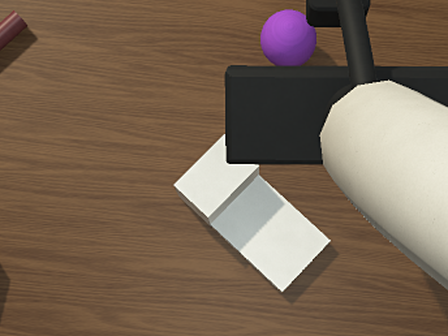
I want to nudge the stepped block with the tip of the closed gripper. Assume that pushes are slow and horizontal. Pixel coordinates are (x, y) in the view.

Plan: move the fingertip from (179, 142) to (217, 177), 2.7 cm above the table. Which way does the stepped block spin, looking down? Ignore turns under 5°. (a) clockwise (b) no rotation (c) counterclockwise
b
